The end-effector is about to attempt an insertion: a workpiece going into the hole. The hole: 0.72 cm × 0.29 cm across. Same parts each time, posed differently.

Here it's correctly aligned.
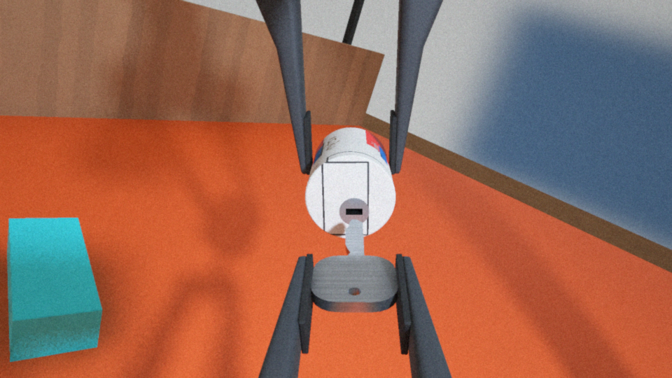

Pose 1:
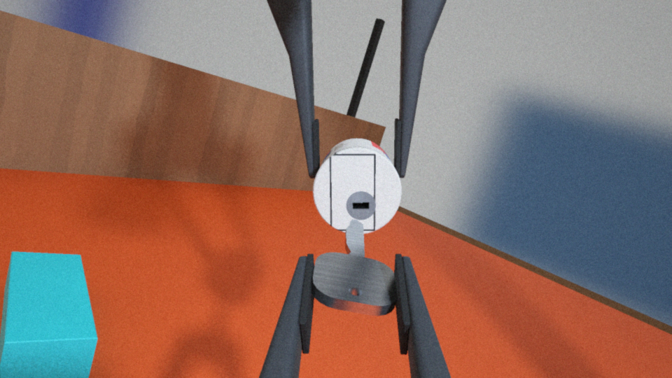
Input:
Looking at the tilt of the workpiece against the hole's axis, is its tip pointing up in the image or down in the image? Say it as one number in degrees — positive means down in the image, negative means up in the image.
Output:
-10
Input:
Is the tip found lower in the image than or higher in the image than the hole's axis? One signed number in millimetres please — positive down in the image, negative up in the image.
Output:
4
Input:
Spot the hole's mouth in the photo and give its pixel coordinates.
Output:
[360, 205]
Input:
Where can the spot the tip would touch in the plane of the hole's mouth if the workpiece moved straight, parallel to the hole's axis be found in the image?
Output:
[354, 213]

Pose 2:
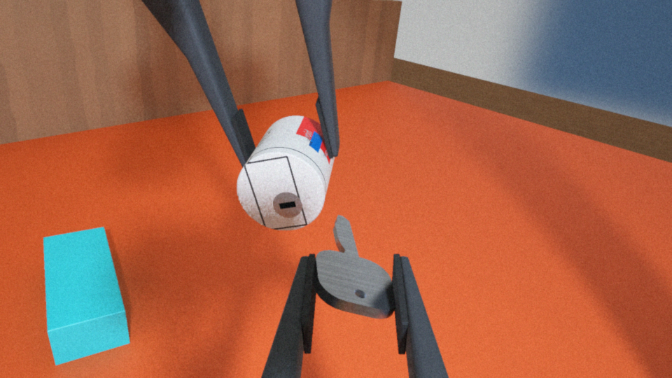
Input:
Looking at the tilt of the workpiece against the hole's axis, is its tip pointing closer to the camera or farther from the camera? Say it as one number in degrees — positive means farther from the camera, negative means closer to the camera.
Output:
6
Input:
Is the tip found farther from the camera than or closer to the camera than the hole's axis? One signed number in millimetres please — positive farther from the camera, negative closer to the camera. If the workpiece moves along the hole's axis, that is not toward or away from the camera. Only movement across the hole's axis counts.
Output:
-8
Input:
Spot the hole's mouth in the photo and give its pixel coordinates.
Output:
[287, 205]
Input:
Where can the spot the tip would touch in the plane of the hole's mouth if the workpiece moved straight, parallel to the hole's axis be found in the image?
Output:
[341, 203]

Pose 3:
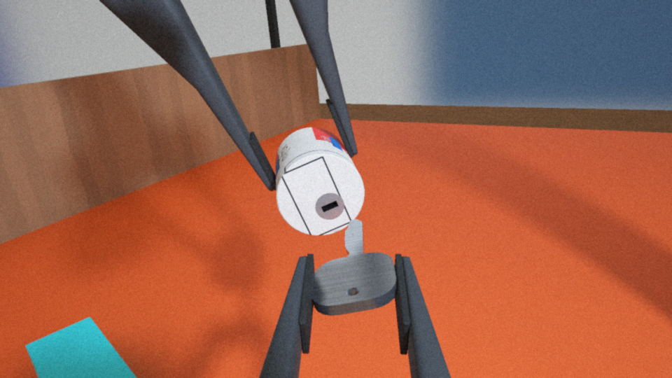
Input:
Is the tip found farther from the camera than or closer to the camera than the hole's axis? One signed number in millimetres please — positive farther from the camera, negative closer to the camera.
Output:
3
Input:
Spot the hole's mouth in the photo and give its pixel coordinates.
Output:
[329, 206]
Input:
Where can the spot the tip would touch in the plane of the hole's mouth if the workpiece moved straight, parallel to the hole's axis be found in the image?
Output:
[347, 206]

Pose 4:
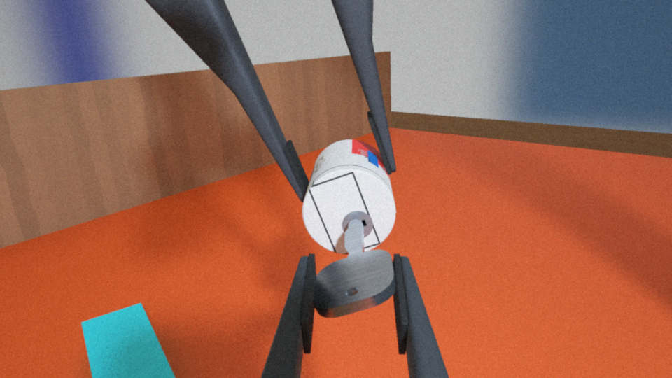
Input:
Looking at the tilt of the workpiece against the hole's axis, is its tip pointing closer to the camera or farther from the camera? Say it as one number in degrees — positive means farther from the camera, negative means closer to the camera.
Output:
-1
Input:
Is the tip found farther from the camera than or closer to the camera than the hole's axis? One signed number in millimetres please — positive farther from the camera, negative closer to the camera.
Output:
-2
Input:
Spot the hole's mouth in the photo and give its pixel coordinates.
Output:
[357, 225]
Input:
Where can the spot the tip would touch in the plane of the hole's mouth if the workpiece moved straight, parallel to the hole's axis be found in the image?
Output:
[354, 219]

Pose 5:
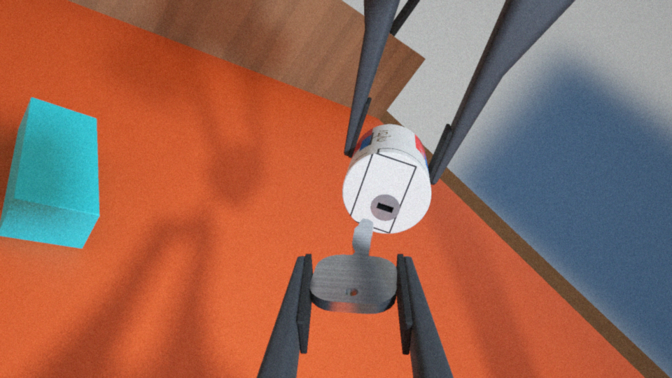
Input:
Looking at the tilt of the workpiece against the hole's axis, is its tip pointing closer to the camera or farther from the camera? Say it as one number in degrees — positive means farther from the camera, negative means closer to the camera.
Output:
0
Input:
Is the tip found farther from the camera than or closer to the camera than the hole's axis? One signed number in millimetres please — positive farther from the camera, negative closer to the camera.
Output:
0
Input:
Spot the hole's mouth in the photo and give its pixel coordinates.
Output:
[385, 207]
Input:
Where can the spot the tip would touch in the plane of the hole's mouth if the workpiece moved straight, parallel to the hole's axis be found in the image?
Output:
[368, 205]

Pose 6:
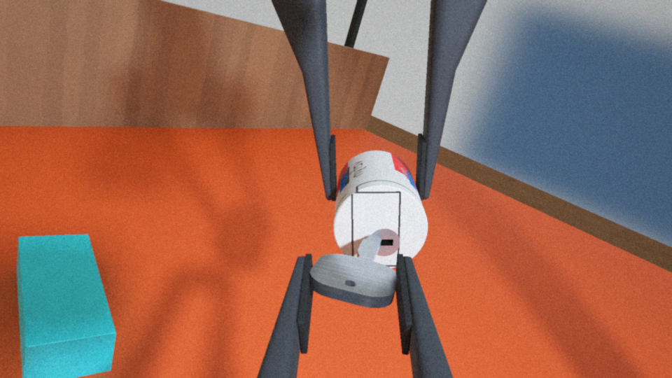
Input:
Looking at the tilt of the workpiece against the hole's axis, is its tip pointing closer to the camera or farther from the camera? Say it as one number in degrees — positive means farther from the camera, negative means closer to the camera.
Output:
11
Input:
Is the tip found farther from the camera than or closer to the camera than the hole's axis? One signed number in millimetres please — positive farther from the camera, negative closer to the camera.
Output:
-3
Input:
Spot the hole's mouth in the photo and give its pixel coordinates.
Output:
[384, 242]
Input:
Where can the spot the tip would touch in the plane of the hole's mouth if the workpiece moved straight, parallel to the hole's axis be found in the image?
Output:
[373, 237]

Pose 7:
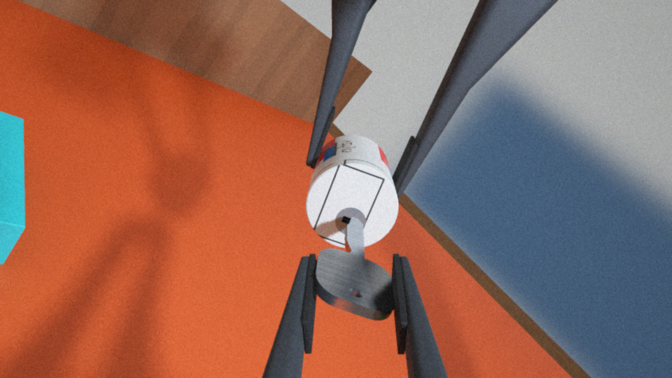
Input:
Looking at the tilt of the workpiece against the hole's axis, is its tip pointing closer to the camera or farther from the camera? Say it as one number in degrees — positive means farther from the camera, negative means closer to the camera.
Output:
-2
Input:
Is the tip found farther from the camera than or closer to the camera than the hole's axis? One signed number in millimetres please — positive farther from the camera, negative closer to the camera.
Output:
-3
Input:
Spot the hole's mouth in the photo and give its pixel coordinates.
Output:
[350, 221]
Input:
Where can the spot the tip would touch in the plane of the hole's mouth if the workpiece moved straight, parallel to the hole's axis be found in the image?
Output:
[353, 215]
